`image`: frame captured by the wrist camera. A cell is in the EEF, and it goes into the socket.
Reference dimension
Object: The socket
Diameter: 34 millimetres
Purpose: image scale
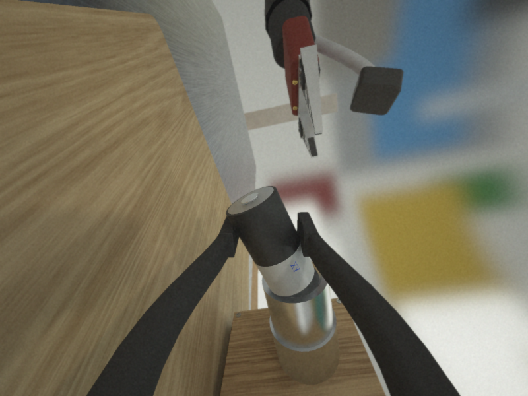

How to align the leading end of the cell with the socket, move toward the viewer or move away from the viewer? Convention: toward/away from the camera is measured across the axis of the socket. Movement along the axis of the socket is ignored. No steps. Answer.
away
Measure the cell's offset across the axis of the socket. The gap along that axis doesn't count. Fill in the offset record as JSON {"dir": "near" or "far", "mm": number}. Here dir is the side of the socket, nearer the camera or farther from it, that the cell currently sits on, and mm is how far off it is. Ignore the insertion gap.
{"dir": "near", "mm": 4.4}
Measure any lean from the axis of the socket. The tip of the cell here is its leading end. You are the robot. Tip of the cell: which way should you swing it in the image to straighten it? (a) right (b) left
b
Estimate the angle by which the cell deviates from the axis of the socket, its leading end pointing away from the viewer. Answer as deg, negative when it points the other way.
0
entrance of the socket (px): (294, 275)
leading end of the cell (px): (291, 275)
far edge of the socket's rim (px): (291, 260)
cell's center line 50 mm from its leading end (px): (258, 215)
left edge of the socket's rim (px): (270, 279)
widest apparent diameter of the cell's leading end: 49 px
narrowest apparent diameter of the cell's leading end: 34 px
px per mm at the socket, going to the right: 1.4
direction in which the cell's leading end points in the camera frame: [0.43, 0.85, 0.31]
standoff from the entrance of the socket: 4.1 mm
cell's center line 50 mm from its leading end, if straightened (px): (278, 209)
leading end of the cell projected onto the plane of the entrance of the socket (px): (292, 280)
